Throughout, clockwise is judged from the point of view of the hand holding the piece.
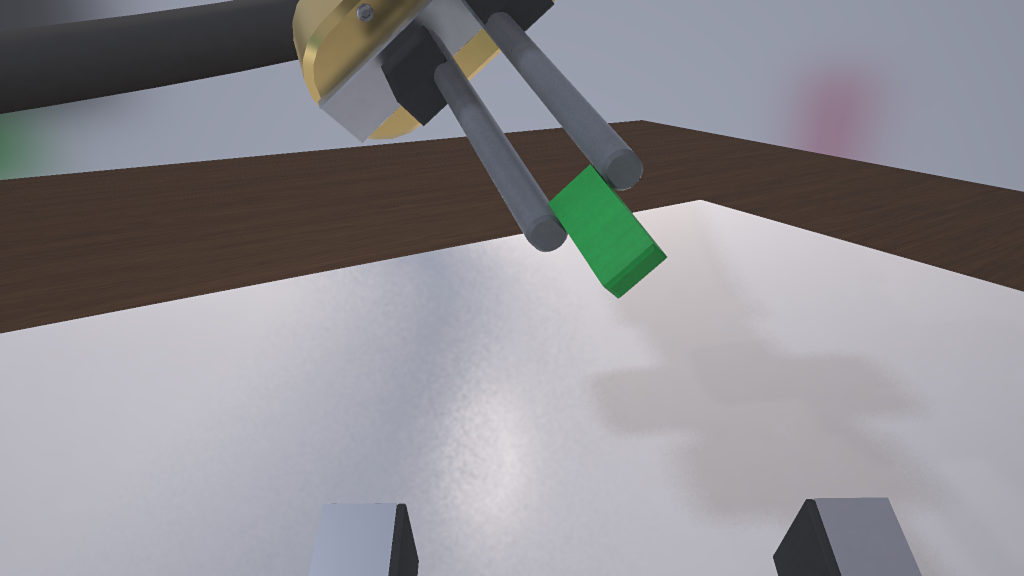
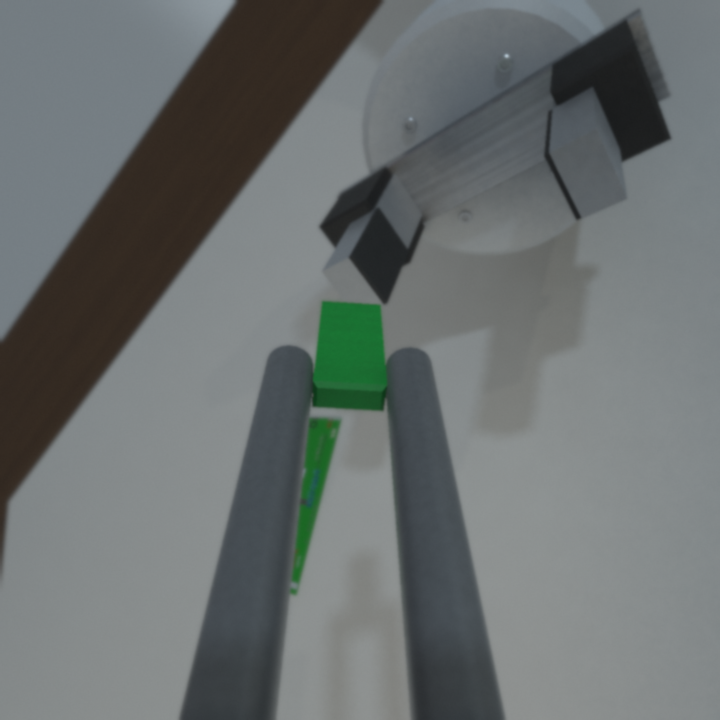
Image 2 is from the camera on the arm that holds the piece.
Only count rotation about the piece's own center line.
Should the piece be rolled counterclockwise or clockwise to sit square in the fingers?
Counterclockwise
